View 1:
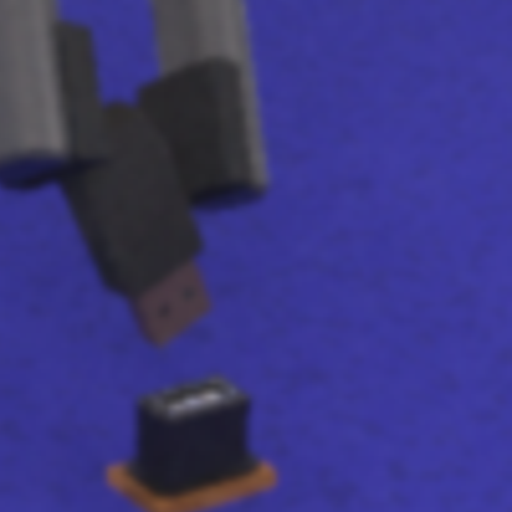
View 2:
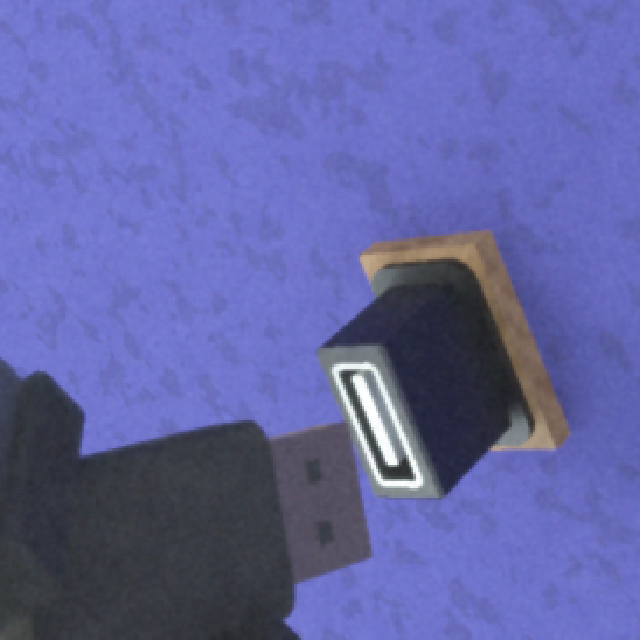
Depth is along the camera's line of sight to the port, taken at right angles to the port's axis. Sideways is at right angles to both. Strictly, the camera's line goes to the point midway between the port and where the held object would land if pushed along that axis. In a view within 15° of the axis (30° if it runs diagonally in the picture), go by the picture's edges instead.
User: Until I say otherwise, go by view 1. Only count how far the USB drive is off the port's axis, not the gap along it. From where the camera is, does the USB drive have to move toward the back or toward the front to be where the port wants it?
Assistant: front
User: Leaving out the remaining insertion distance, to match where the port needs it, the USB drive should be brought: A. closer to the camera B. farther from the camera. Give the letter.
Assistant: A
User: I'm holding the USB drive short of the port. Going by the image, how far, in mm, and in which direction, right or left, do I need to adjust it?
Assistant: 2 mm, right
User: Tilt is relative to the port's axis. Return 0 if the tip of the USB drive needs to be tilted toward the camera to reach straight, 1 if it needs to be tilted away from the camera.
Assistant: 0
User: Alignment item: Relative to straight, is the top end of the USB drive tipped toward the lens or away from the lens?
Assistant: The top end is tipped 12° toward the lens.
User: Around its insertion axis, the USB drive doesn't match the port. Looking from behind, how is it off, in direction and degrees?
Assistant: Counter-clockwise by 5°
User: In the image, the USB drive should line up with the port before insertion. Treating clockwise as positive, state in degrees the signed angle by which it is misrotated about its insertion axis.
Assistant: -5°
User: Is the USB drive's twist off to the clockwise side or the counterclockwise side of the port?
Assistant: counterclockwise
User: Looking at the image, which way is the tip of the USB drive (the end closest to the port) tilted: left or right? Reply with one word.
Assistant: right
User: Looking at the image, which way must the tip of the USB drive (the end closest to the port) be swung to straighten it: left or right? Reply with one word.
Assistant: left
